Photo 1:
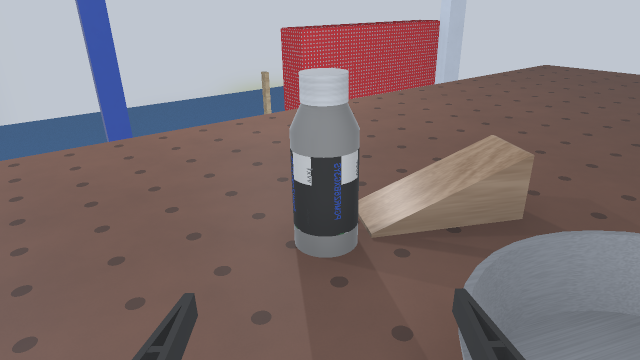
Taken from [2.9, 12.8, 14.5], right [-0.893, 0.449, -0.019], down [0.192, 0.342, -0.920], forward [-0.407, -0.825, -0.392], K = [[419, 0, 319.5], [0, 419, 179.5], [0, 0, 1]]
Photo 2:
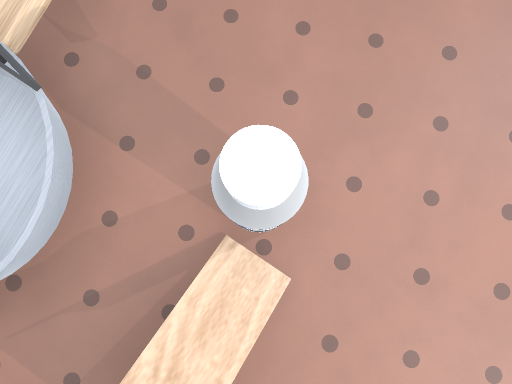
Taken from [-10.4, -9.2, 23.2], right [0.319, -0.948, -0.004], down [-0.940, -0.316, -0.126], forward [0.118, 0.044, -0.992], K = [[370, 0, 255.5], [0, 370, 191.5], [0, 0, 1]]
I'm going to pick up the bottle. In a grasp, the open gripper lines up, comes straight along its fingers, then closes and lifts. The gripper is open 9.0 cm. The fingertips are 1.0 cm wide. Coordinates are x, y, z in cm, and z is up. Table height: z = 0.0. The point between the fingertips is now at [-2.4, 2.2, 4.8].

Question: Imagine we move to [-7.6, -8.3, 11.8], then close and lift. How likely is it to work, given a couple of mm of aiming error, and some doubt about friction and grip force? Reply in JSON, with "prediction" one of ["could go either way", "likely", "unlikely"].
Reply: {"prediction": "unlikely"}
